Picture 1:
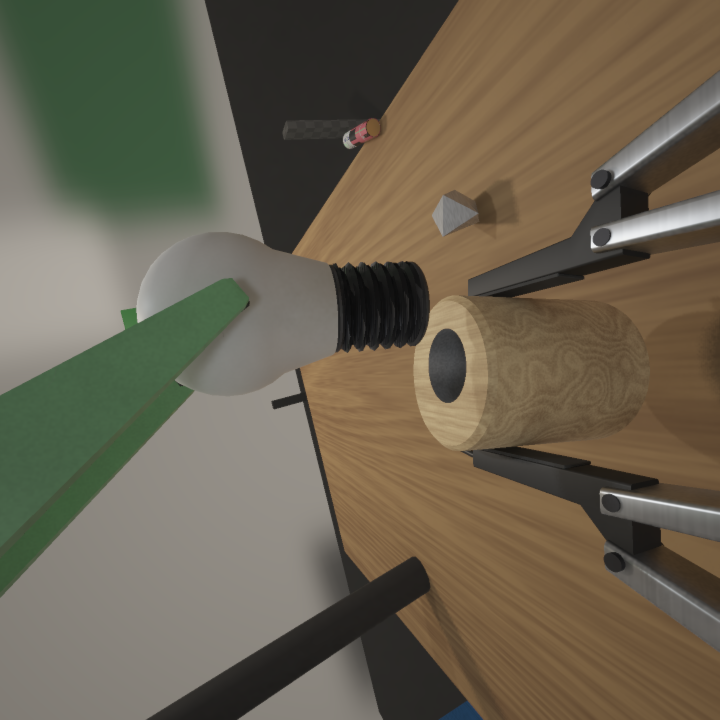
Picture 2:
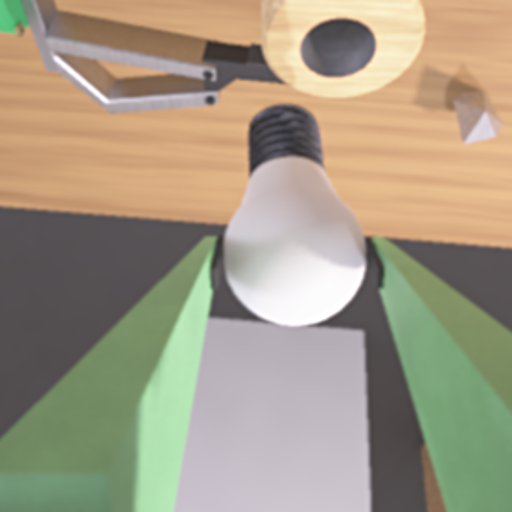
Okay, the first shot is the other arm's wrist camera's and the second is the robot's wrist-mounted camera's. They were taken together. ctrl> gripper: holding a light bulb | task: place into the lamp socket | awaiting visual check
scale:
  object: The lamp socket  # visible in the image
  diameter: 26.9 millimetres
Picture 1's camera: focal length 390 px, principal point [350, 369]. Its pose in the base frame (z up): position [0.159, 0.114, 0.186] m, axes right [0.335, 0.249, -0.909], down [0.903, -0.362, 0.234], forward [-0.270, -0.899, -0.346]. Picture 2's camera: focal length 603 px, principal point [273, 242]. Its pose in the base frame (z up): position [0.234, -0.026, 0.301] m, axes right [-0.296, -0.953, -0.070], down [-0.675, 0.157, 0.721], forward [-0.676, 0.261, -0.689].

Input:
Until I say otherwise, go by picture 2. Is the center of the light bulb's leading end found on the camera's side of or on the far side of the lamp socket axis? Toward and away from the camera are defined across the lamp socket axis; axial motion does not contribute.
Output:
Far side
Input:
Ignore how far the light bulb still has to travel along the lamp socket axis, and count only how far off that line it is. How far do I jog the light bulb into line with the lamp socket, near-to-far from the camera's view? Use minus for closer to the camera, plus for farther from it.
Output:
-16 mm
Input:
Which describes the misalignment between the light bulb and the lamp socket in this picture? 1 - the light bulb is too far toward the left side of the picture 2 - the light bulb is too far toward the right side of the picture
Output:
1
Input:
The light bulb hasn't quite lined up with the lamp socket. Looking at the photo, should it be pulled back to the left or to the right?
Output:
It should be pulled back to the right.
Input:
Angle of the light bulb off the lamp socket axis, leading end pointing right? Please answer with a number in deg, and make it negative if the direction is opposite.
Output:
-3.5
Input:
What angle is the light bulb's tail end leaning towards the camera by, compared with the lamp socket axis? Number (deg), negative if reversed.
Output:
4.1
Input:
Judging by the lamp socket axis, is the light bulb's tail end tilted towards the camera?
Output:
Yes
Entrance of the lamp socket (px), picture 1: [445, 365]
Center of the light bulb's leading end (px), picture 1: [413, 304]
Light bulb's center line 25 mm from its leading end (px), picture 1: [331, 309]
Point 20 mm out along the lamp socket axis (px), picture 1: [394, 366]
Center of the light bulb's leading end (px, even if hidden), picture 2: [283, 129]
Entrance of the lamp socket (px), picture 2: [338, 49]
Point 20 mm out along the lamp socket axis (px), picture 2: [341, 91]
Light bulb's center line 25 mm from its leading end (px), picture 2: [287, 182]
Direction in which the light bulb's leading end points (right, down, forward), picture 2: [-0.05, -0.81, 0.58]
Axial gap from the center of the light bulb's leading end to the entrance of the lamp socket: 21 mm
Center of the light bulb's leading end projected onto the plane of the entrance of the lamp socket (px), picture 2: [282, 86]
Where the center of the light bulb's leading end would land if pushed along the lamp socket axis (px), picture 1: [473, 305]
